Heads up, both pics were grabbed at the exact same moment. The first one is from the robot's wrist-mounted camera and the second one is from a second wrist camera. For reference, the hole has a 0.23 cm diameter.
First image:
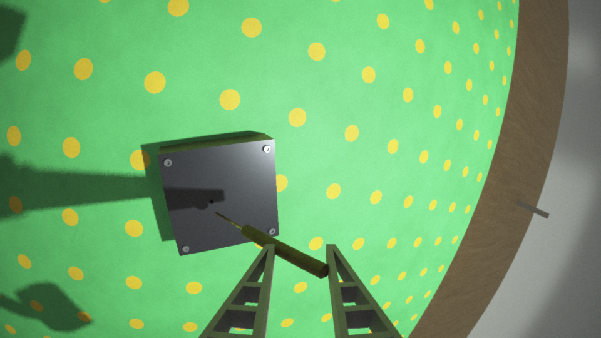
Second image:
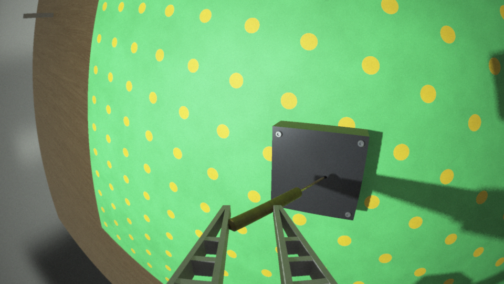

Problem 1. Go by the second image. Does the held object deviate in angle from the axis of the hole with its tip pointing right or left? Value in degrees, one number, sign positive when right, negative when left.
25
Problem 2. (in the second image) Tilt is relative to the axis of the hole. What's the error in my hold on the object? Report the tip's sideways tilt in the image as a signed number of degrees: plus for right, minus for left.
25°
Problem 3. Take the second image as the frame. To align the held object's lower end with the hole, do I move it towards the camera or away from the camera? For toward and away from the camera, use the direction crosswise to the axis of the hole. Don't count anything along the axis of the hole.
Away
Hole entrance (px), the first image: [211, 202]
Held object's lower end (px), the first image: [214, 211]
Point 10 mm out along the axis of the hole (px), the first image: [213, 208]
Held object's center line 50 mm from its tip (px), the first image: [271, 244]
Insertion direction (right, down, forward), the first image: [-0.41, -0.29, 0.86]
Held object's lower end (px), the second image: [324, 177]
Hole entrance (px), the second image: [325, 177]
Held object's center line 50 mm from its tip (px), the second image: [276, 203]
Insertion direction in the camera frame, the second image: [0.41, -0.28, 0.87]
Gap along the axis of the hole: 7 mm
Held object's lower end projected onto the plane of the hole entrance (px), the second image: [325, 173]
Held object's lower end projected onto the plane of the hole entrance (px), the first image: [212, 206]
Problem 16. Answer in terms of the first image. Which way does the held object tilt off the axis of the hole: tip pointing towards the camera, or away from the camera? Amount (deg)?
Towards, 4°
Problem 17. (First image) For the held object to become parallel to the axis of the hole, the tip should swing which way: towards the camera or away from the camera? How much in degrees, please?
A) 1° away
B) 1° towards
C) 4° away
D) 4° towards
C
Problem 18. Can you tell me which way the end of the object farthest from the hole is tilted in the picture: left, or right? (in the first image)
Right
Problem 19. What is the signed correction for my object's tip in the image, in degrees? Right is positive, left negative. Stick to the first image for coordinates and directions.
25°
